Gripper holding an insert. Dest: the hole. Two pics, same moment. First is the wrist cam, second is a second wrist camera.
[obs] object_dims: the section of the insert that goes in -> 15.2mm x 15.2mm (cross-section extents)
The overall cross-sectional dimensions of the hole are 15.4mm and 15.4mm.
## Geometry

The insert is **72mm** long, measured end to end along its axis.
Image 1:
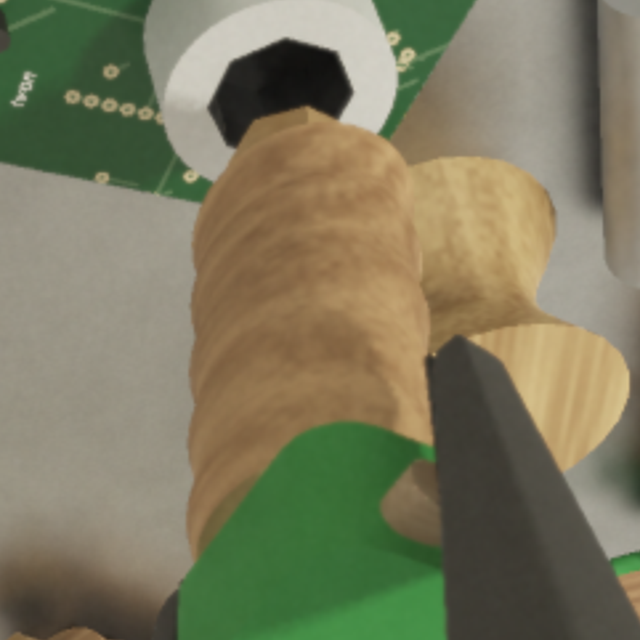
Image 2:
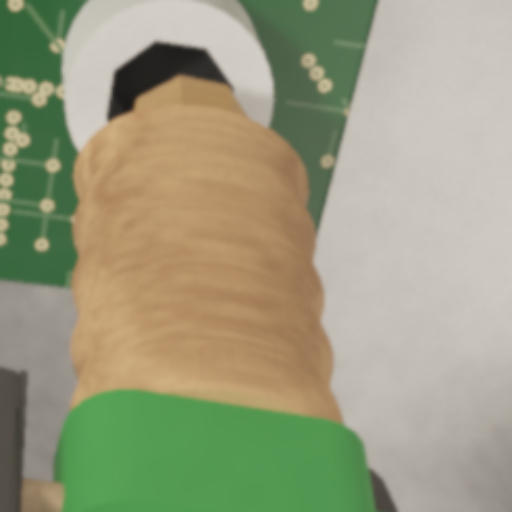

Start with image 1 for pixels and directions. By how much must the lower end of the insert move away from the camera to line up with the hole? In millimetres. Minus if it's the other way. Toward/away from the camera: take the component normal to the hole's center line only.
-2
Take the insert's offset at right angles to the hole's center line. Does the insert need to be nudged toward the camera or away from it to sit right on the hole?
Toward it
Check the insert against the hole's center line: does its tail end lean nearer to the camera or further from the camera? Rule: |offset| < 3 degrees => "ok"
Nearer
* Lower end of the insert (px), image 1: (299, 164)
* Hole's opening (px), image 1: (281, 99)
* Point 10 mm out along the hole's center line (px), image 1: (300, 157)
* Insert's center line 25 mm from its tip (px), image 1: (306, 308)
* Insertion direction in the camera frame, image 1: [-0.24, -0.80, 0.55]
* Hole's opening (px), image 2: (170, 103)
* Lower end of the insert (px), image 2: (188, 127)
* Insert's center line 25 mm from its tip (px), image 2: (196, 254)
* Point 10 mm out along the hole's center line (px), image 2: (176, 133)
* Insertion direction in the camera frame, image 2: [-0.10, -0.59, 0.80]
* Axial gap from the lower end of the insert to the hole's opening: 9 mm
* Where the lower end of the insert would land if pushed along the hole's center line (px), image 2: (182, 100)
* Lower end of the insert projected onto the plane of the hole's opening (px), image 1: (281, 111)
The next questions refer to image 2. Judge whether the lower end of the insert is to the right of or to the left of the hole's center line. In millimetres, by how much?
2 mm right
